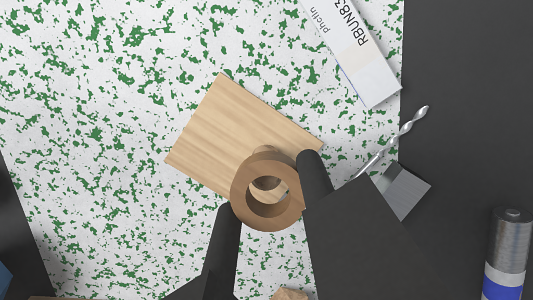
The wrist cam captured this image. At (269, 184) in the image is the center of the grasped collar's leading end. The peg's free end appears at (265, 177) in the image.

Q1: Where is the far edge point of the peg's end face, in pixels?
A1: (265, 188)

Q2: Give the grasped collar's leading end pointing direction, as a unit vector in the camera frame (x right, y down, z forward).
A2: [0.05, -0.25, 0.97]

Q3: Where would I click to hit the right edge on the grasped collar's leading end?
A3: (304, 184)

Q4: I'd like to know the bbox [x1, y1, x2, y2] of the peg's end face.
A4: [253, 166, 277, 188]

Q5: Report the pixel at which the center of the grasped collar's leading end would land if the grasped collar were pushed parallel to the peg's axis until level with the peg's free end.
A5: (269, 178)

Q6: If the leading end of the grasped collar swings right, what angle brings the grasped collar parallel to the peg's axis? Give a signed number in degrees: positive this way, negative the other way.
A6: -3

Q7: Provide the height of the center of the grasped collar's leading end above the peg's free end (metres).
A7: 0.0066 m

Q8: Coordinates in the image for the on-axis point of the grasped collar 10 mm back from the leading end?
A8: (268, 193)

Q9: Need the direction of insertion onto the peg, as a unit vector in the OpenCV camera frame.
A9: [0.00, -0.34, 0.94]

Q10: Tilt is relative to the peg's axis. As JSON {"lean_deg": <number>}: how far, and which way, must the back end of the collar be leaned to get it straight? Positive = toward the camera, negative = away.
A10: {"lean_deg": -5}

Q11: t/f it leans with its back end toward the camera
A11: true
